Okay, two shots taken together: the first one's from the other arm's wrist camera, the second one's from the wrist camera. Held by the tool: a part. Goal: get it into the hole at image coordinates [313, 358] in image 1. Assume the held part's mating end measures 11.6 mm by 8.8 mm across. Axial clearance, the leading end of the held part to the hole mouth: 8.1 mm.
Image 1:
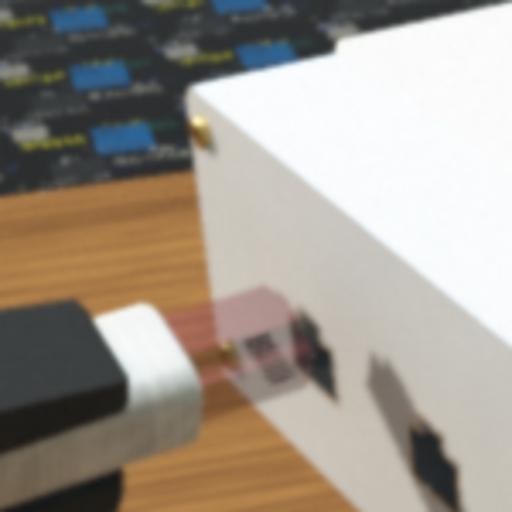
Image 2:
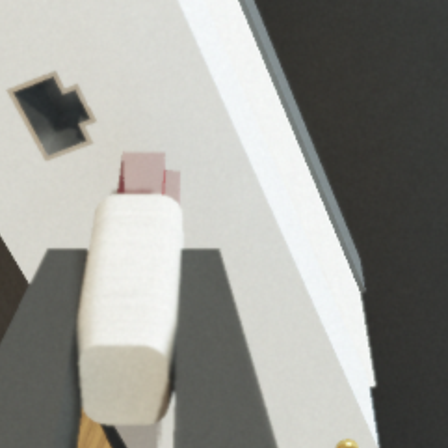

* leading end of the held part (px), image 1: (288, 335)
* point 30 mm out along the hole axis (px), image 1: (88, 423)
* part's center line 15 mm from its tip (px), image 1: (173, 372)
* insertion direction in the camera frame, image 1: [0.82, -0.29, 0.50]
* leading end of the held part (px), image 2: (145, 183)
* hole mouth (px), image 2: (50, 116)
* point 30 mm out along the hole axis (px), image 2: (22, 213)
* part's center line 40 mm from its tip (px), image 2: (128, 347)
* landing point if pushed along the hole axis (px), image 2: (148, 158)
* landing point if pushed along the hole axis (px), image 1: (349, 318)
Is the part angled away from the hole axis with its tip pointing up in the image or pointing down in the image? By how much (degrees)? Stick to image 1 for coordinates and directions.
up, 2 deg
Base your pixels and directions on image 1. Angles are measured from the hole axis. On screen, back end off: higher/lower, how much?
Lower, 2°
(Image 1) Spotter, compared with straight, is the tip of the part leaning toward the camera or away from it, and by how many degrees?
Away from the camera, 2°
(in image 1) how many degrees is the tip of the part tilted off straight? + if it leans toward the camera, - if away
-2°
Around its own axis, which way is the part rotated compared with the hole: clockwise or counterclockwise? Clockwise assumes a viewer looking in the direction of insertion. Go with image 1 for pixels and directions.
clockwise
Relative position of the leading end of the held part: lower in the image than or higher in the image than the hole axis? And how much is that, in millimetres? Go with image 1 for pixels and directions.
higher, 3.7 mm
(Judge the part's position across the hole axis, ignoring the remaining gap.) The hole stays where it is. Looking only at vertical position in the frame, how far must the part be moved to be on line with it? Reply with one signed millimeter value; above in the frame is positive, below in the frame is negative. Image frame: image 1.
-3.7 mm
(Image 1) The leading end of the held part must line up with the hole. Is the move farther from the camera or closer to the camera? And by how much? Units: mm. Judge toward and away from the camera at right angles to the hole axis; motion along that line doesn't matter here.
farther, 16.7 mm
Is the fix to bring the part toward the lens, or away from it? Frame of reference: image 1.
Away from the lens, 16.7 mm.
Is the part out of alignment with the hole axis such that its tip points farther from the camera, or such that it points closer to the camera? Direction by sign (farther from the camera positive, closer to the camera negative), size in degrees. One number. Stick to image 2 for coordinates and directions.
-3
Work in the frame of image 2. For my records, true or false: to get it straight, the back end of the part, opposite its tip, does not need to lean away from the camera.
True
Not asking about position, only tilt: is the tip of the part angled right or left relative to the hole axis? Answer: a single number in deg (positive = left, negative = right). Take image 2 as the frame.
1
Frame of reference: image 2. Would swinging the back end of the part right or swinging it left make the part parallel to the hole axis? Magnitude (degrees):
left, 1 deg
